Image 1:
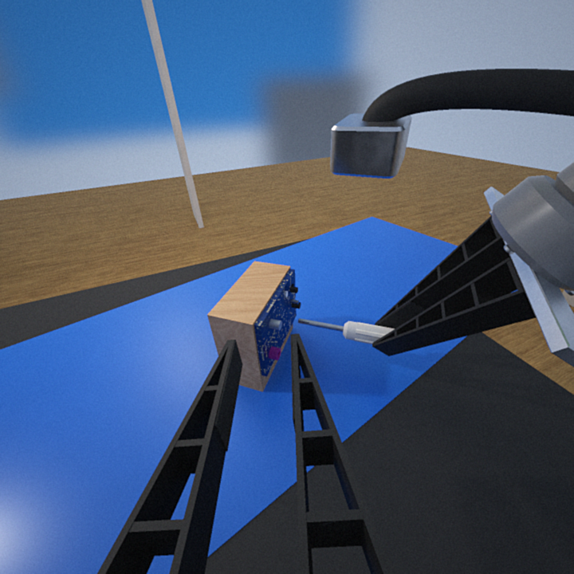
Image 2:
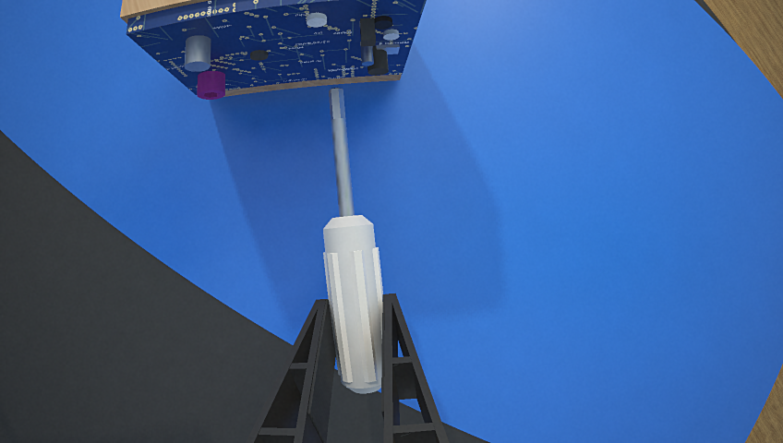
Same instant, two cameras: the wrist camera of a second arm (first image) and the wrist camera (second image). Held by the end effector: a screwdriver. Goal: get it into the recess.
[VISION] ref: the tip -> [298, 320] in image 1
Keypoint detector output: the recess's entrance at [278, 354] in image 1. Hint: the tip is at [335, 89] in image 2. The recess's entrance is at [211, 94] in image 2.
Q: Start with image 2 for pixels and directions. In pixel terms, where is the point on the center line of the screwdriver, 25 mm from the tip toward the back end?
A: [342, 168]

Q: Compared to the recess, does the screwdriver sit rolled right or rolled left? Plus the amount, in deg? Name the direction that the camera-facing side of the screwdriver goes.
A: Can't tell exactly from this view: probably between 18 deg left and 14 deg right. I'd look again from closer, or from another side.

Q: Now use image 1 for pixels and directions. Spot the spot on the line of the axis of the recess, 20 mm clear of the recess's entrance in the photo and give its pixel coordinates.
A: [303, 360]

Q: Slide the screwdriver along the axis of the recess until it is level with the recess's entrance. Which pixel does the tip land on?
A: [295, 319]

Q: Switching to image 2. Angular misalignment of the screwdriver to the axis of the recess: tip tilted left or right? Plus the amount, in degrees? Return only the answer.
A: Left, 1 deg

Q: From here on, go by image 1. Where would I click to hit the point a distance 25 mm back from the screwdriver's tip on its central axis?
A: [326, 326]

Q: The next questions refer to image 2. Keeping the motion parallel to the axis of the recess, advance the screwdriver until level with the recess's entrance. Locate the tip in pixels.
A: [335, 79]

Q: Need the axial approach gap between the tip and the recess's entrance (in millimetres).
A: 3.2 mm

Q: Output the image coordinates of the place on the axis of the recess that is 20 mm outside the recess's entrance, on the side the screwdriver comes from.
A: [211, 155]

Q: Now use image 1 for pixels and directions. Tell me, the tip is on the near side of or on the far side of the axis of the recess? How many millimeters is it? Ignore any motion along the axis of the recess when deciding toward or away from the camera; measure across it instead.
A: Far side, 27.0 mm

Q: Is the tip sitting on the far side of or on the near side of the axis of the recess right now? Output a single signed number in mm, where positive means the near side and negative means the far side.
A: -27.0
